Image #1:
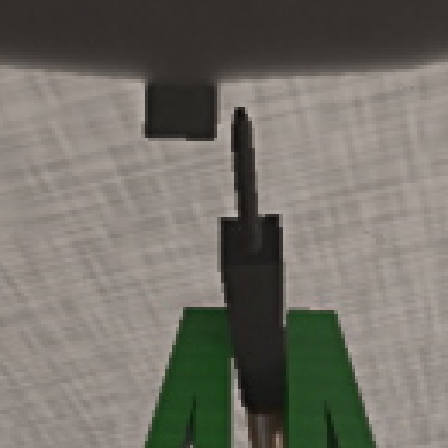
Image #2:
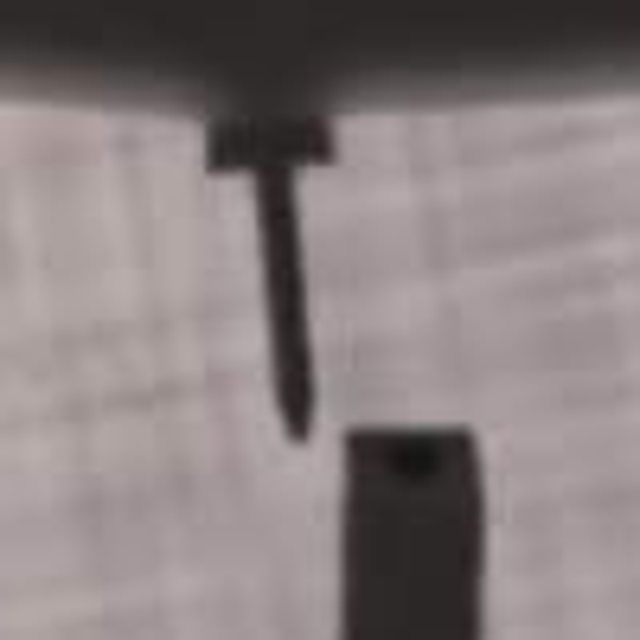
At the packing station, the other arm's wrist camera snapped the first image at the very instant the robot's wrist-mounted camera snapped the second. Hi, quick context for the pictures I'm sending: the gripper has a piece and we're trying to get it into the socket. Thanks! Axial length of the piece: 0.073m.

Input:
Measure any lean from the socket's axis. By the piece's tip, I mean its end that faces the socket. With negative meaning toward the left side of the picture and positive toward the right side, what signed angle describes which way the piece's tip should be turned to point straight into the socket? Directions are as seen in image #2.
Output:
-6°
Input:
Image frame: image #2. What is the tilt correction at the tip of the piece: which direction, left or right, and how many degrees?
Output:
Left, 6°
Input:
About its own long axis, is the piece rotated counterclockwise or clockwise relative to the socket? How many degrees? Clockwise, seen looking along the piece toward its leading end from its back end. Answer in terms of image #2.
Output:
Can't tell exactly from this view: somewhere between 20° clockwise and 11° counterclockwise. I'd look again from closer, or from another side.
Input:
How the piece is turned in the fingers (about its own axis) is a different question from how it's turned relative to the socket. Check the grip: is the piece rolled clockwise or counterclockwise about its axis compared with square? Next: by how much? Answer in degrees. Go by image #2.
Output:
Hard to tell from this view: probably between 22° clockwise and 9° counterclockwise. A closer look or another angle would help.
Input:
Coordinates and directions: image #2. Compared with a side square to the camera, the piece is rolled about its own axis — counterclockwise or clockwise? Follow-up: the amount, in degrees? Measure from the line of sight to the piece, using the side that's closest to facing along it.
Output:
Hard to tell from this view: probably between 16° clockwise and 15° counterclockwise. A closer look or another angle would help.
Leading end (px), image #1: (239, 112)
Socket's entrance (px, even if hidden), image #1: (180, 119)
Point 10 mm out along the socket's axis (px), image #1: (178, 219)
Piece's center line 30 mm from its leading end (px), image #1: (261, 377)
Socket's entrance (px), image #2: (413, 459)
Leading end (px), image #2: (299, 435)
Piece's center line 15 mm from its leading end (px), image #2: (269, 122)
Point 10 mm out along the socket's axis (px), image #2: (419, 255)
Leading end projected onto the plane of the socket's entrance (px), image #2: (299, 440)
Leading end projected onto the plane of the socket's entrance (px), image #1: (240, 110)
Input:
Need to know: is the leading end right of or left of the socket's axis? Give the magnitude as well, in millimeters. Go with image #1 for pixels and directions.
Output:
Right, 5.2 mm
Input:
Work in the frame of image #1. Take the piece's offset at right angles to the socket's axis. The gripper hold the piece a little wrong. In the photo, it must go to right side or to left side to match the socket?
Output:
Left side
